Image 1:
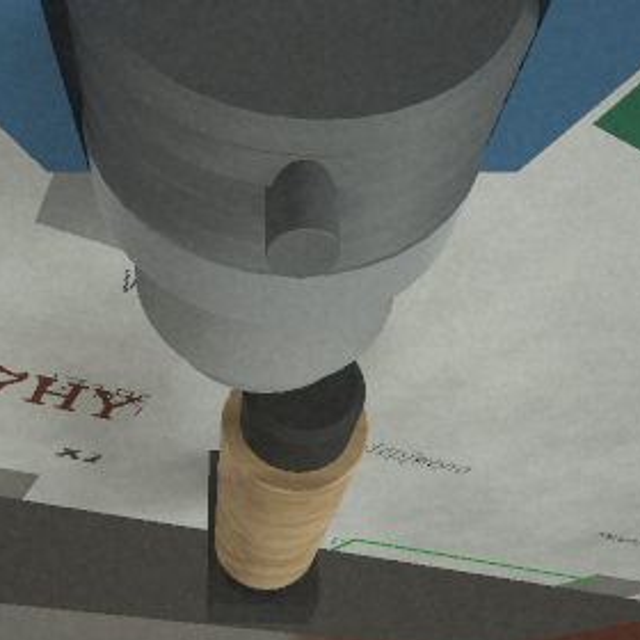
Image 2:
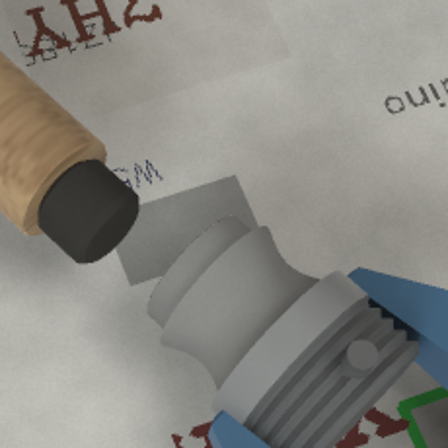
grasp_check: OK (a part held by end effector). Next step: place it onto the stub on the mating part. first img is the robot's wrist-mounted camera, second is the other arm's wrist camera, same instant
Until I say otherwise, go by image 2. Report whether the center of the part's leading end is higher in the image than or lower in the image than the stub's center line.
Higher
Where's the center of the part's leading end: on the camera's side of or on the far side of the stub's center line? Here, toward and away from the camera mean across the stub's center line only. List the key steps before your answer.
Image 2: leading end at (191, 266), stub at (112, 233)
Image 1: leading end at (262, 301), stub at (306, 383)
Let g be the gap along the axis, d the offset away from image 2's camera, and s the offset downward in image 2
s ≈ -8.0 mm
In image 2 it looks 21.9 mm out along the axis: 0.95 g + 0.32 d = 21.9
In image 1 it looks -10.7 mm across the axis (right is positive): -0.58 d + 0.82 s = -10.7
Solving: g = 20.6 mm, d = 7.1 mm
=> Far side
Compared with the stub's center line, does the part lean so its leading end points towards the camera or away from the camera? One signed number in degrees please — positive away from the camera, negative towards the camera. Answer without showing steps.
0
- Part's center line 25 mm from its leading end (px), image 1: (275, 197)
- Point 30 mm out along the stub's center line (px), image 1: (329, 290)
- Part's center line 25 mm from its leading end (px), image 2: (259, 327)
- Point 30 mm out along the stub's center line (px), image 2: (191, 307)
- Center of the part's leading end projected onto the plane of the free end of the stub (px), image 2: (138, 217)
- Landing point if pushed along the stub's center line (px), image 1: (254, 364)
